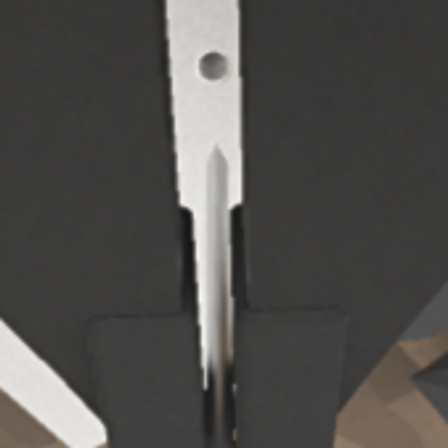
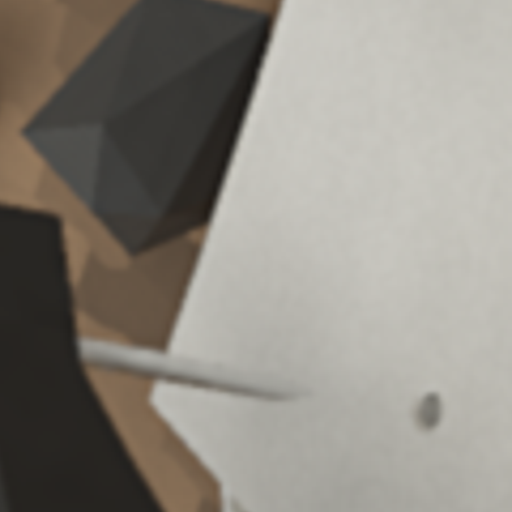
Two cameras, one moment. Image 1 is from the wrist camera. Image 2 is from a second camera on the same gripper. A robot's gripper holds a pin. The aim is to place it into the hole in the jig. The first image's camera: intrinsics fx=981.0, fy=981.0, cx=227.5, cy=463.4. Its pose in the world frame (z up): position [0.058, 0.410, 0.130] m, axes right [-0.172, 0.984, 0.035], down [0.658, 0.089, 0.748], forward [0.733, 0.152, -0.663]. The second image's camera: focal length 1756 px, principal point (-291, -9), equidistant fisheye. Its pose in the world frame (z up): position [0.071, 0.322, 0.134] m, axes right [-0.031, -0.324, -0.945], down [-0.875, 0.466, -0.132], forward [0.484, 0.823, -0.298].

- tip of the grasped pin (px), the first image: (216, 144)
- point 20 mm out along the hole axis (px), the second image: (214, 407)
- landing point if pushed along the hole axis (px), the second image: (422, 395)
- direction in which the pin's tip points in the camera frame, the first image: [-0.02, -0.82, 0.57]
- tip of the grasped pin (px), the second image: (311, 393)
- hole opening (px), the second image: (427, 410)
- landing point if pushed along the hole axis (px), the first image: (213, 81)
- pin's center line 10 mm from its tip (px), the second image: (197, 373)
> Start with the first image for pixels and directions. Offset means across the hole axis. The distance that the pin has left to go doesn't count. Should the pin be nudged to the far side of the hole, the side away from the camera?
No
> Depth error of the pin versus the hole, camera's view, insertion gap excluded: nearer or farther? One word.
farther
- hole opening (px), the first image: (213, 68)
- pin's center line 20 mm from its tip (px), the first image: (218, 316)
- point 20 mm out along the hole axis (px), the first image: (219, 190)
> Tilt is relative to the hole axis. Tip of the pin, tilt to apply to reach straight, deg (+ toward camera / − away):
-7°
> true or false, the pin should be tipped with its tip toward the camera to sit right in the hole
false
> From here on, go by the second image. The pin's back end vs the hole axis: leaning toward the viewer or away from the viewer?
away
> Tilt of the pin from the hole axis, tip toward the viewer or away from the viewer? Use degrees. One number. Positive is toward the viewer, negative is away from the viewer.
2
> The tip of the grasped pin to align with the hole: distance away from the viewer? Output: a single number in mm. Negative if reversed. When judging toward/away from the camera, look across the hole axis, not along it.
-0.6
